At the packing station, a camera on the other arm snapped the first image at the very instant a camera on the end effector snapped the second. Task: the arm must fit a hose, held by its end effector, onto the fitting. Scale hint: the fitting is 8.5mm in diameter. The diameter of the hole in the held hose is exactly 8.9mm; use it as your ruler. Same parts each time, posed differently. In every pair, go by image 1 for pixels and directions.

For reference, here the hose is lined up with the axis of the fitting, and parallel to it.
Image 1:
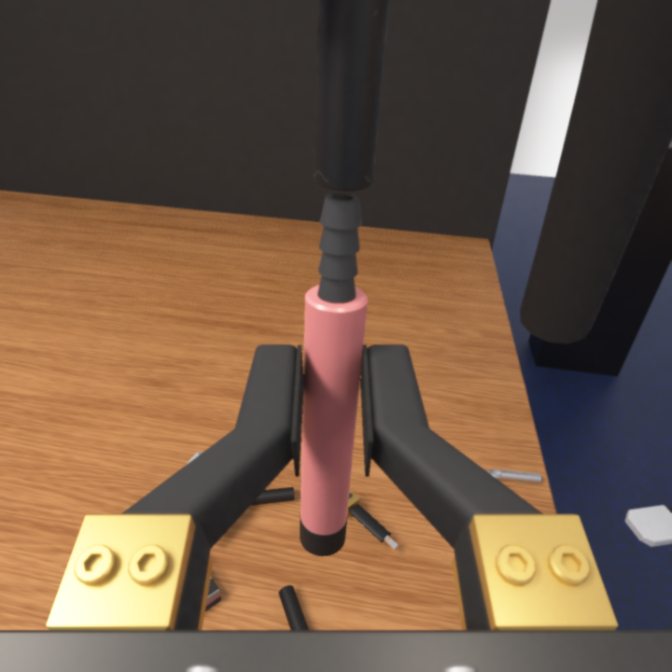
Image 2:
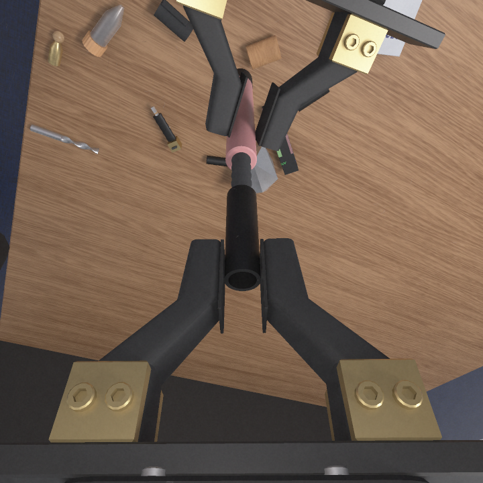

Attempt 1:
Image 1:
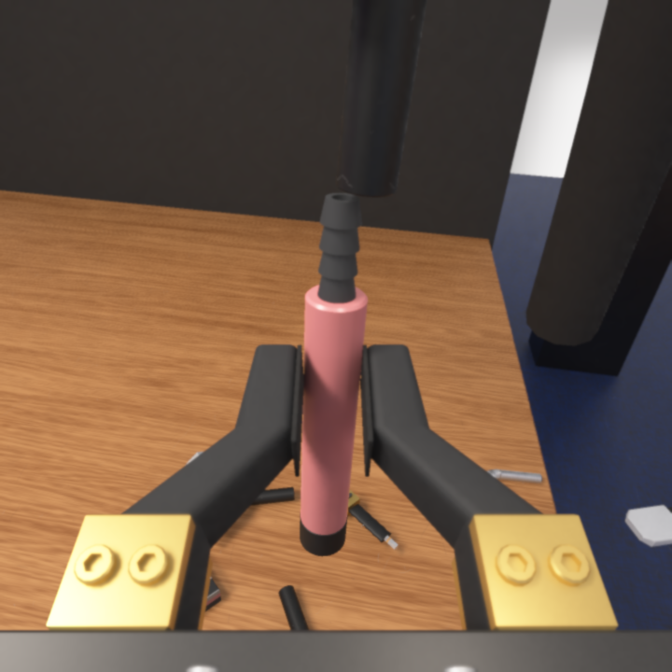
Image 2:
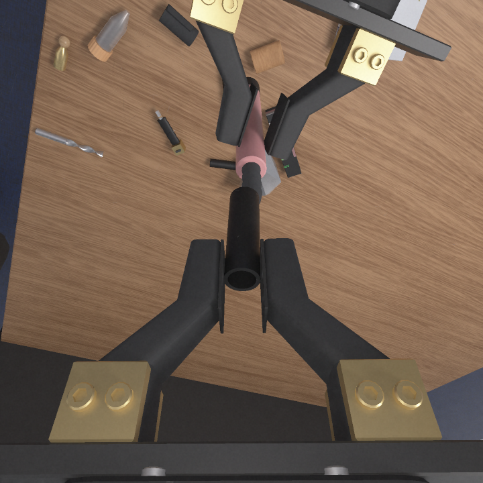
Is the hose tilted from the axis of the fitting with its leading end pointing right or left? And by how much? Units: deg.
2.5° left

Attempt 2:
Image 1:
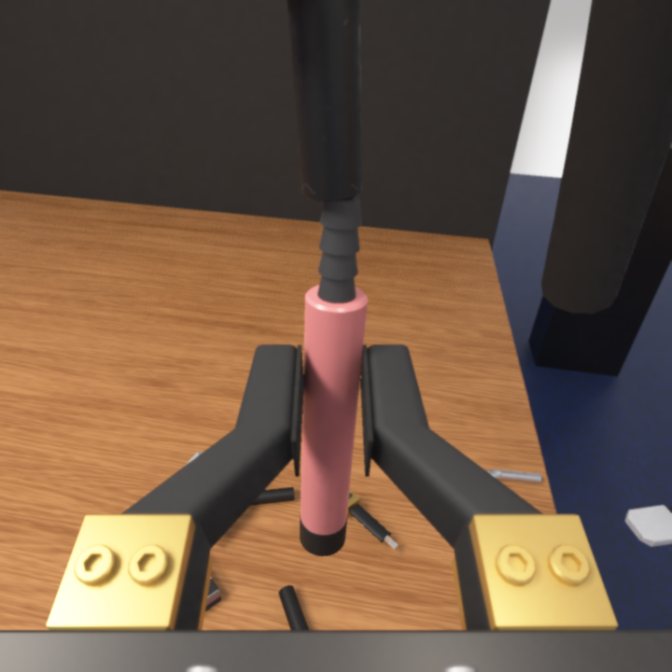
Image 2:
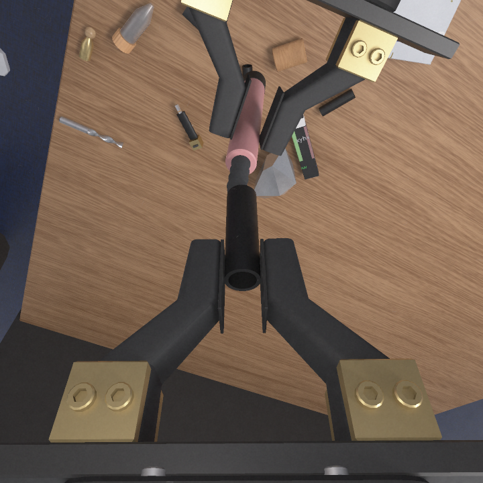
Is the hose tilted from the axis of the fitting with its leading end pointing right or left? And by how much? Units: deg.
5.3° right

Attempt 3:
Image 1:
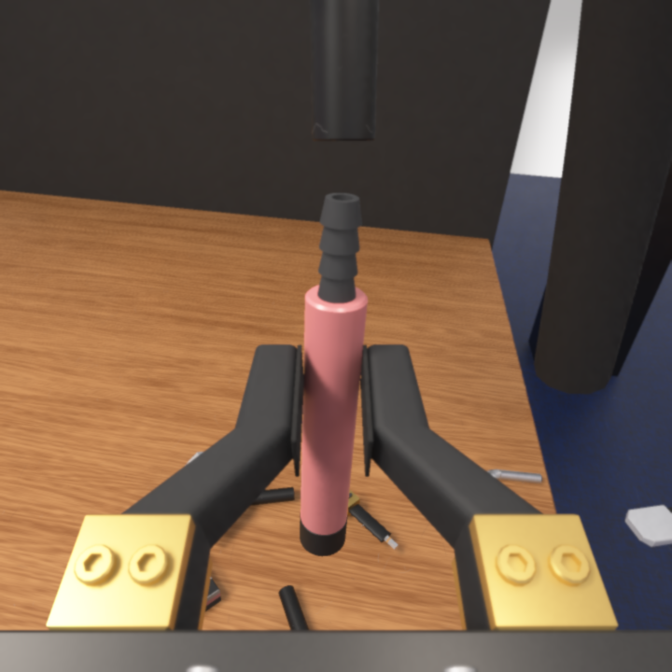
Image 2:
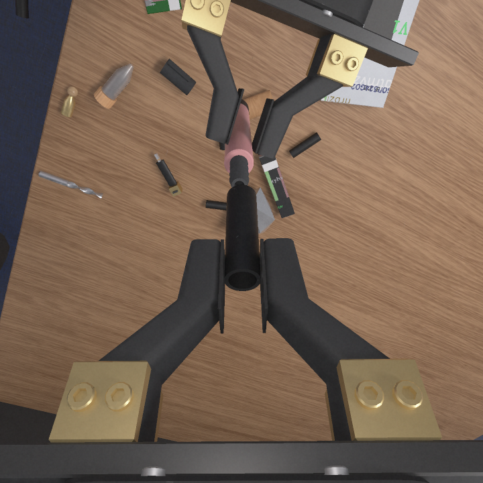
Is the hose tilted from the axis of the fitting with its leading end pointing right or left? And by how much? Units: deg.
3.2° right

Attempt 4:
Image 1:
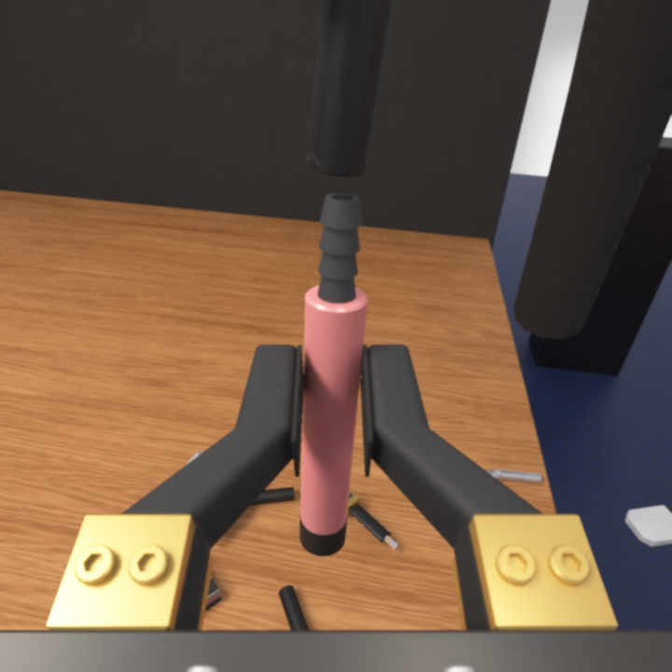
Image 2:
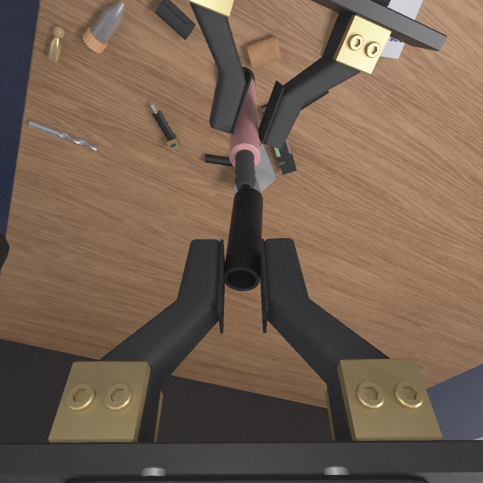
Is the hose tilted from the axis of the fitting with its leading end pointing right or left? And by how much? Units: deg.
5.1° left

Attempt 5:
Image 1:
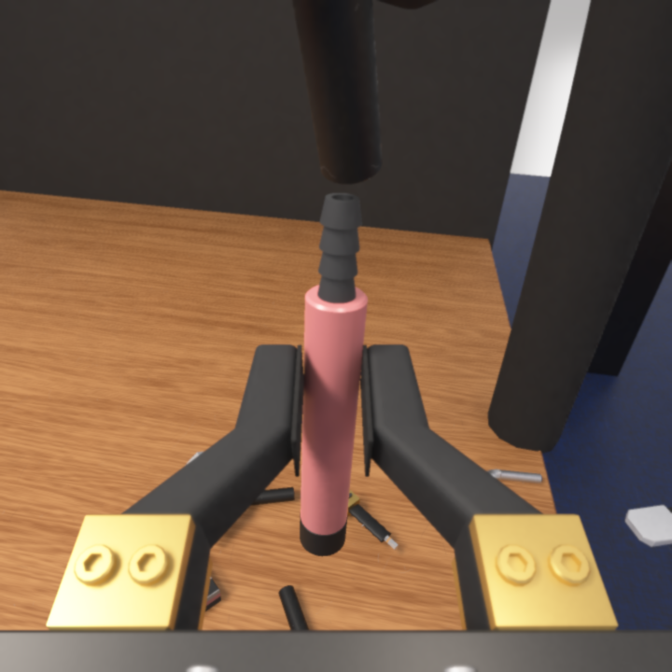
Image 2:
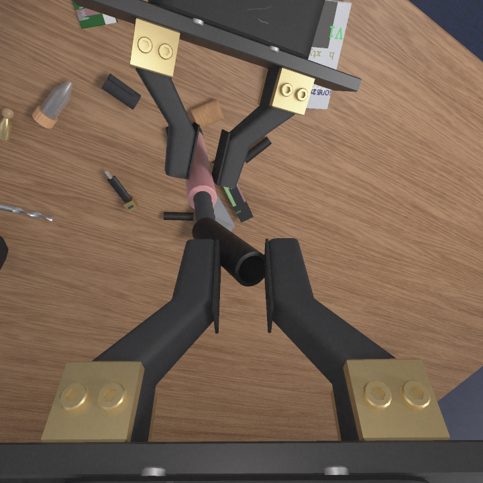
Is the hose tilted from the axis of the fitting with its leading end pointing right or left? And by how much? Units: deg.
9.4° right
